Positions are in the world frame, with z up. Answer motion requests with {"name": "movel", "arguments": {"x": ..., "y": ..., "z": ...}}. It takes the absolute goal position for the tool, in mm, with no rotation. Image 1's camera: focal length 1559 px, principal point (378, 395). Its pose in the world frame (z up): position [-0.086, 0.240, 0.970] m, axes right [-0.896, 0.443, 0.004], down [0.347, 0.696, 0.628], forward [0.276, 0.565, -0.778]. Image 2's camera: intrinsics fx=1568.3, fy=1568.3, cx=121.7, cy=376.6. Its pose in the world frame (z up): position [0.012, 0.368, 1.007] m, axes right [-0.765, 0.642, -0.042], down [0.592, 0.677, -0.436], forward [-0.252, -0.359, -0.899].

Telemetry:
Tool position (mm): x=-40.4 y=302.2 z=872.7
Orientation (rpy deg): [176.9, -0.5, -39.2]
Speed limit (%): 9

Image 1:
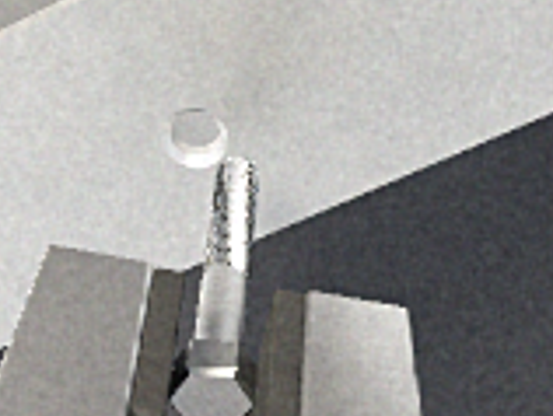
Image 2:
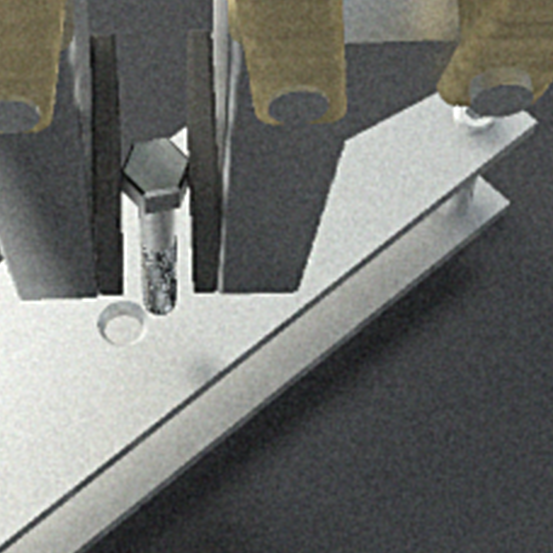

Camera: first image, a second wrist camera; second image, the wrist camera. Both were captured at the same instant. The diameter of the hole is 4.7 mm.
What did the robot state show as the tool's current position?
x=-40.4 y=302.2 z=872.7
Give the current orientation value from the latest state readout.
[176.9, -0.5, -39.2]
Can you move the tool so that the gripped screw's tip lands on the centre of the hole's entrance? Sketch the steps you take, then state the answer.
Now at x=-40.4 y=302.2 z=872.7
Move by x=3.5 y=-2.7 z=-5.1
x: -40.4 + 3.5 = -36.9
y: 302.2 - 2.7 = 299.5
z: 872.7 - 5.1 = 867.6
So: {"name": "movel", "arguments": {"x": -36.9, "y": 299.5, "z": 867.6}}
